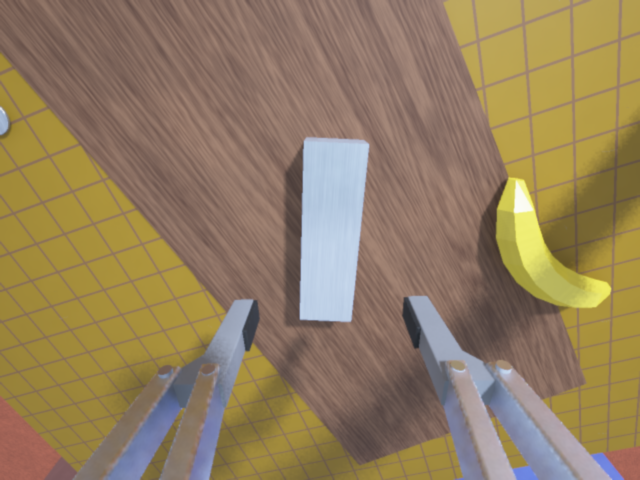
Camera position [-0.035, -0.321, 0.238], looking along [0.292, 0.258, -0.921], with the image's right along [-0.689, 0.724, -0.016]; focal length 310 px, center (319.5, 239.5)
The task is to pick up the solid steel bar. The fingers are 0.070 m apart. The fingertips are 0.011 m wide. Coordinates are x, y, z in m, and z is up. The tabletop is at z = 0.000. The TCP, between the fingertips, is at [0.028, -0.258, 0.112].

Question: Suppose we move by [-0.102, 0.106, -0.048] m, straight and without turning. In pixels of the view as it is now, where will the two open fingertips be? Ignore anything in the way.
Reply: [509, 265] and [624, 262]

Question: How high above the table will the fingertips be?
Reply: 0.065 m

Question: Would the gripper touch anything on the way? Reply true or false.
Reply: false

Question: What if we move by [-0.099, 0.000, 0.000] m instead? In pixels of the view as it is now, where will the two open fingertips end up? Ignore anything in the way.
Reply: [416, 159] and [597, 154]

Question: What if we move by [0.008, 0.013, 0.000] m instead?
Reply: [268, 333] and [407, 331]

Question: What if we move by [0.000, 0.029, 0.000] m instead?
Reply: [302, 341] and [439, 339]

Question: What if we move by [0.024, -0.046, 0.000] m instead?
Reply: [150, 282] and [298, 279]
